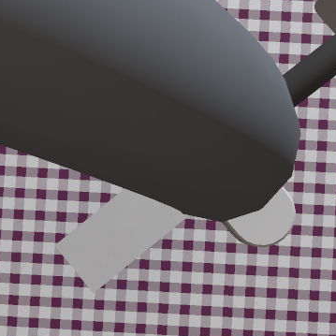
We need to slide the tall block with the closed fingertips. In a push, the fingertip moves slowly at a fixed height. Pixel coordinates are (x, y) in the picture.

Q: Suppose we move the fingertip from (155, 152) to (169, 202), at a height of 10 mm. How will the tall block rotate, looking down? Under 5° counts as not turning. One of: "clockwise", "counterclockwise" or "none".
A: clockwise
